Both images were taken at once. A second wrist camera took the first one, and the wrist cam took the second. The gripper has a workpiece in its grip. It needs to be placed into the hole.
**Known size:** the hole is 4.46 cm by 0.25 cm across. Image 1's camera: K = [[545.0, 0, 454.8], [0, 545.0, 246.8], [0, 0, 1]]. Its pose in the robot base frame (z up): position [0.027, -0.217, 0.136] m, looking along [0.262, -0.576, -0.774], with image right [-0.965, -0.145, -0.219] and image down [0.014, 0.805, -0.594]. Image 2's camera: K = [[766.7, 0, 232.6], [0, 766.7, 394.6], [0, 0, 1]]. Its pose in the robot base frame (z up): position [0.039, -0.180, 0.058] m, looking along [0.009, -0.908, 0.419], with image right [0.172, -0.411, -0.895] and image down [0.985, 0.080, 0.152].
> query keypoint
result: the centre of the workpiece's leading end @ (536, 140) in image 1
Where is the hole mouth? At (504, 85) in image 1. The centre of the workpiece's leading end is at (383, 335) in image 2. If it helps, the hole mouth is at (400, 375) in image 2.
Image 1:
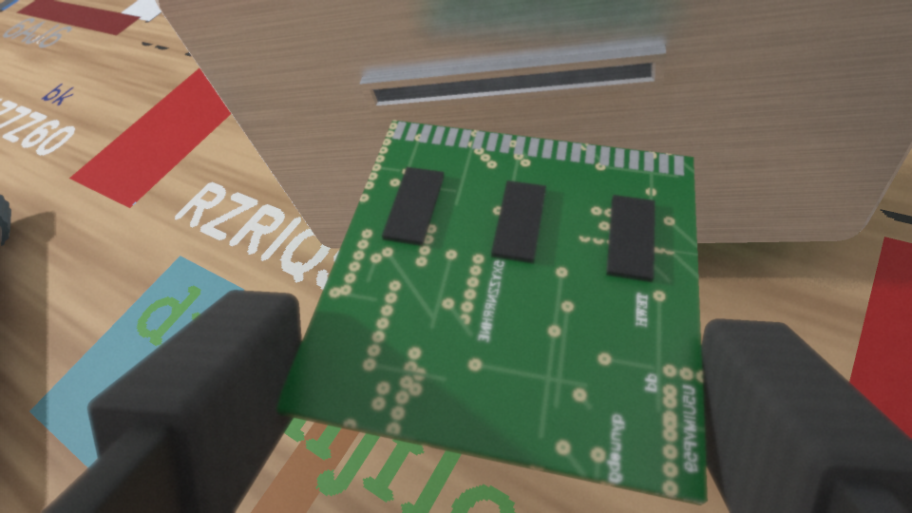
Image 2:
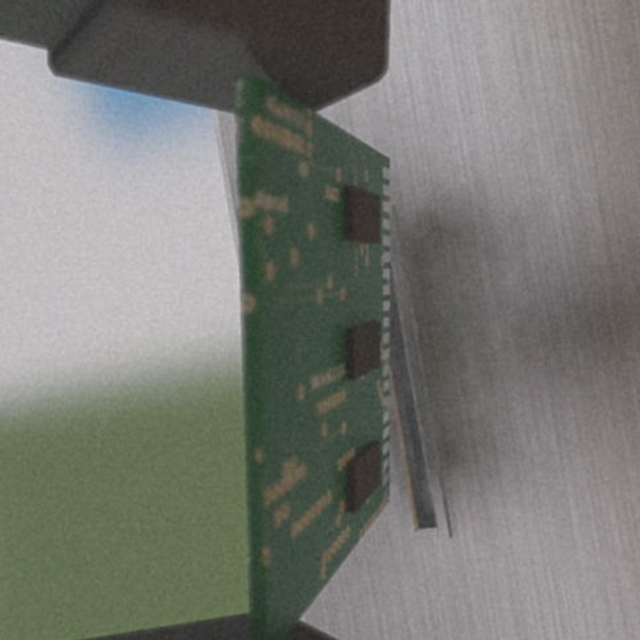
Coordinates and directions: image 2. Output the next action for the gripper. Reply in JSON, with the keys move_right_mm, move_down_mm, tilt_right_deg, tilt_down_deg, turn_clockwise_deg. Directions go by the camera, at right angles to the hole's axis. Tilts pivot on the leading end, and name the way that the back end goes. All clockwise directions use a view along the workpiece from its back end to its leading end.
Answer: {"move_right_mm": -0.3, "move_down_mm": 5.8, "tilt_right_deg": -1, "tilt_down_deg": -4, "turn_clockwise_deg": -11}
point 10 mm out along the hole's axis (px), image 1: (498, 128)
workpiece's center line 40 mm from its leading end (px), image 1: (487, 404)
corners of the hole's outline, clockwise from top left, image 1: (372, 91), (652, 64), (651, 78), (377, 103)
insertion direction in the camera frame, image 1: [0.14, -0.80, 0.58]
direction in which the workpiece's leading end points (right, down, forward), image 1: [0.21, -0.81, 0.55]
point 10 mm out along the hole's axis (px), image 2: (383, 379)
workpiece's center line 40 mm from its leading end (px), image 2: (276, 374)
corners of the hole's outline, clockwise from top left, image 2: (365, 223), (382, 219), (435, 528), (417, 529)
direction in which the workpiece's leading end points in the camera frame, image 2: [0.39, -0.15, 0.91]
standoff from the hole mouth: 11.8 mm
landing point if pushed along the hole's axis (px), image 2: (403, 334)
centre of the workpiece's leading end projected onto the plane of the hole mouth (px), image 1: (540, 89)
